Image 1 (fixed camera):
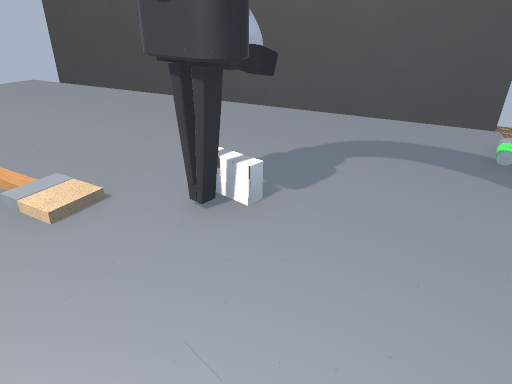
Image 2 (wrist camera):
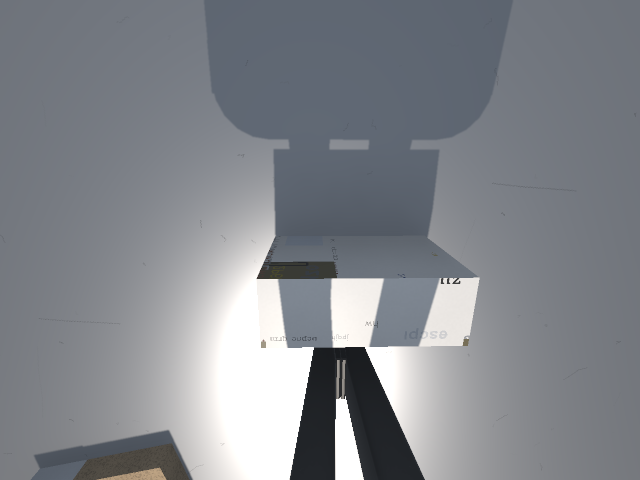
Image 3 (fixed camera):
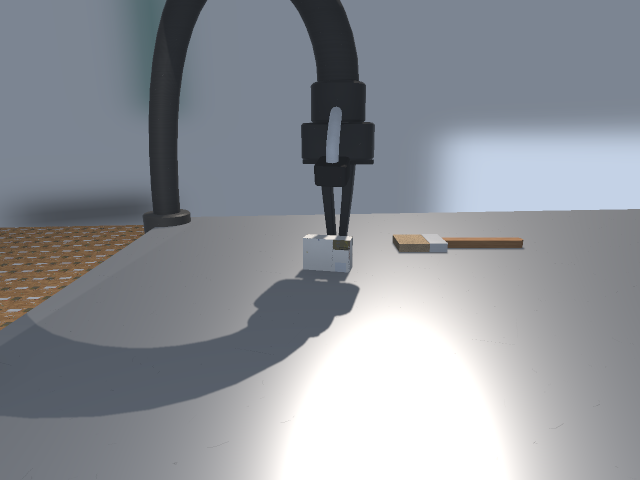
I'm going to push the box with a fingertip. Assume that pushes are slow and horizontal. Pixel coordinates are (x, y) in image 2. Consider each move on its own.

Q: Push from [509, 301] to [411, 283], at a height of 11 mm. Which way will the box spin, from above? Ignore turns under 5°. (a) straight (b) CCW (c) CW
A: a

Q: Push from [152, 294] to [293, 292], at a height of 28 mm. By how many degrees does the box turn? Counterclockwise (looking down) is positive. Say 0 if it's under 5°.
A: 0

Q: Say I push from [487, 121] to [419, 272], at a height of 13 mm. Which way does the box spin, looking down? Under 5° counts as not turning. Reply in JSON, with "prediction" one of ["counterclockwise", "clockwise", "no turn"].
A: {"prediction": "clockwise"}
